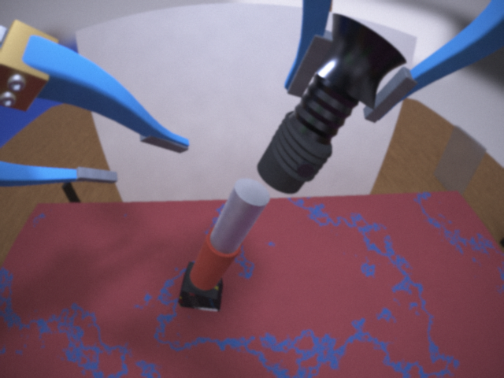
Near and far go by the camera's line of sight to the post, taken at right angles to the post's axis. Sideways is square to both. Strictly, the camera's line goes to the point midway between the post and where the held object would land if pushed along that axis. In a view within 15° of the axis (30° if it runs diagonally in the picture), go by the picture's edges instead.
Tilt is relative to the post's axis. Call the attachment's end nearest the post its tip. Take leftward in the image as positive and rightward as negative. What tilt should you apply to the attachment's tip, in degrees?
-1.9°
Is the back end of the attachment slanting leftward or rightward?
It slants rightward.
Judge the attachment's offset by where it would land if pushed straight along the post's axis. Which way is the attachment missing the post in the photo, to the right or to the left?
It's missing it to the right.
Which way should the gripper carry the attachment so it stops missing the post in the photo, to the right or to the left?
It should carry it to the left.
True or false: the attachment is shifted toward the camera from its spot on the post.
False
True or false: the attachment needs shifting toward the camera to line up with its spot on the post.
True
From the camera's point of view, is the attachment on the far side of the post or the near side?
The far side
